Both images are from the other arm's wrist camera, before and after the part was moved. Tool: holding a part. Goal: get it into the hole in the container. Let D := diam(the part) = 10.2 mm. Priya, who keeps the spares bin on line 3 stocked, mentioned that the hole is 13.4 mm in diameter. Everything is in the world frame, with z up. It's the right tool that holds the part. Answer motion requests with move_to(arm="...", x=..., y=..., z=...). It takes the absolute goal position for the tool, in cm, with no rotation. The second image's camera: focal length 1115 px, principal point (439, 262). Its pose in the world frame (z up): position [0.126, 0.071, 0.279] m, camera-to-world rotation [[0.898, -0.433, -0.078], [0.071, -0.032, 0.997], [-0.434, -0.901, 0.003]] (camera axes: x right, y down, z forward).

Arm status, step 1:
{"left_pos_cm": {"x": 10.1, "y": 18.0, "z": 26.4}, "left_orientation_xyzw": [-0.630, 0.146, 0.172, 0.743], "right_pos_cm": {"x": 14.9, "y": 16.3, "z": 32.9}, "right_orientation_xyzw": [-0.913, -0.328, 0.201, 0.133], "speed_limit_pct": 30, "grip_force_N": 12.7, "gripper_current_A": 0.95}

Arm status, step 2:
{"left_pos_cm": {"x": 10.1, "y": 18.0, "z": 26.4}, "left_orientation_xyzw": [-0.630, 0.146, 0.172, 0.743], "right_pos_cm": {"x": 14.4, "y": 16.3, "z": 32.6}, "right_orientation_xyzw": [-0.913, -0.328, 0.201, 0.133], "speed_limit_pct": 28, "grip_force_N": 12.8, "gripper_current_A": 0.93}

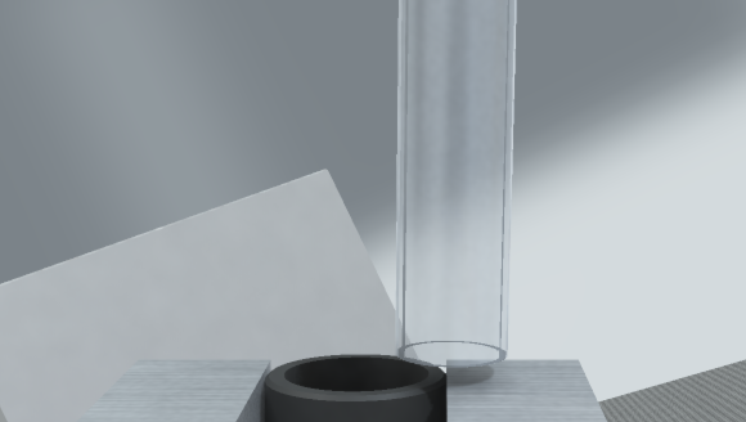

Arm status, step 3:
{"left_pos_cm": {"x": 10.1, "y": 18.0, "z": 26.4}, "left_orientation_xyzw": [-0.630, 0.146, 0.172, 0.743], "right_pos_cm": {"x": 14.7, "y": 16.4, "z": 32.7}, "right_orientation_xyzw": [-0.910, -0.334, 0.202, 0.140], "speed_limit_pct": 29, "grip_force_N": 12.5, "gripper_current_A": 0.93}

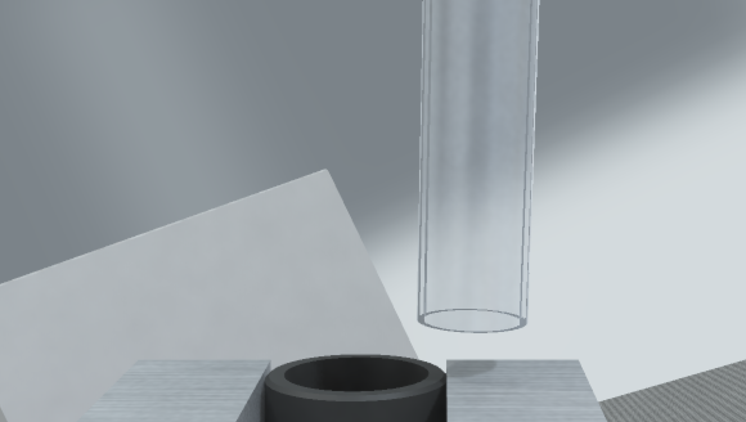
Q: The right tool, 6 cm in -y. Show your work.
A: Now at {"x": 14.7, "y": 16.4, "z": 32.7}
Move by {"x": 0.0, "y": -6.0, "z": 0.0}
x: 14.7 + 0.0 = 14.7
y: 16.4 - 6.0 = 10.4
z: 32.7 + 0.0 = 32.7
Answer: move_to(arm="right", x=14.7, y=10.4, z=32.7)

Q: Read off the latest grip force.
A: 12.5 N
